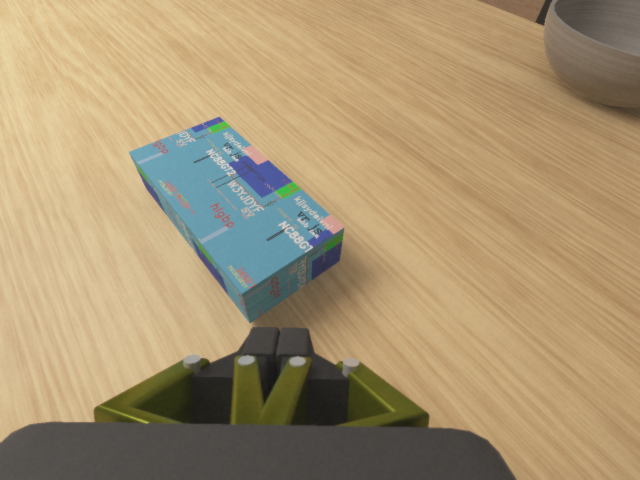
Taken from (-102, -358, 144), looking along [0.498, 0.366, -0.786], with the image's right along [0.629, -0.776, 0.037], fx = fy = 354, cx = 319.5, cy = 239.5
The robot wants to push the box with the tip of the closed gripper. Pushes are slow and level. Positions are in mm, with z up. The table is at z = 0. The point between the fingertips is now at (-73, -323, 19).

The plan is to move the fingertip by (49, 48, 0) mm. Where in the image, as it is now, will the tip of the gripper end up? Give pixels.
(275, 214)

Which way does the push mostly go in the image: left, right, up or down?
up

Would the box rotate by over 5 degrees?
Yes

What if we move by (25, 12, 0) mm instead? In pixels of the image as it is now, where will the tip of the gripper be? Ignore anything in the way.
(299, 290)
